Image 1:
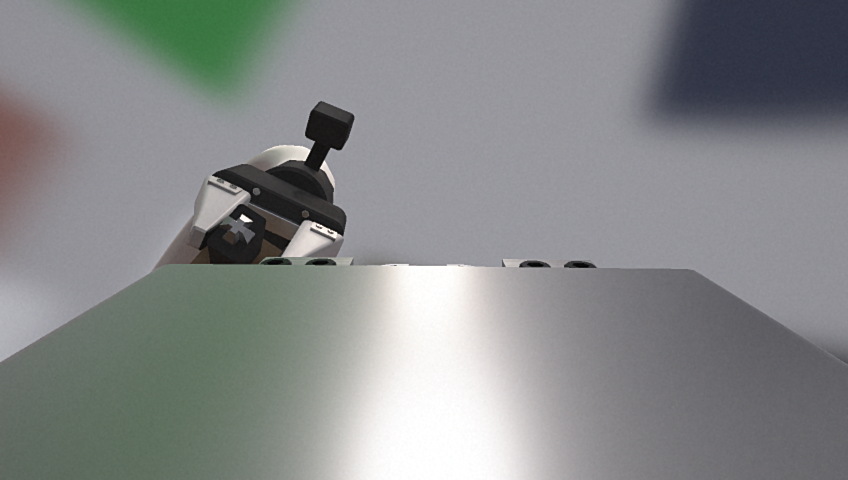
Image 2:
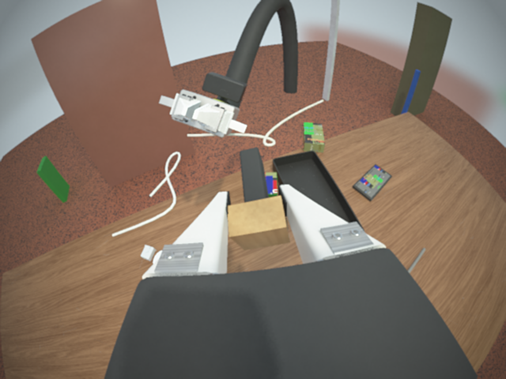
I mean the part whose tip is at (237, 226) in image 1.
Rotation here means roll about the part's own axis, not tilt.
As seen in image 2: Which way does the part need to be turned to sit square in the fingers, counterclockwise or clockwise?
Clockwise

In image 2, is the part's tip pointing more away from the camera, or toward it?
Away

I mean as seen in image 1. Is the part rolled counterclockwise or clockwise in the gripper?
Clockwise

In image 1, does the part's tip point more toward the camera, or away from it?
Toward
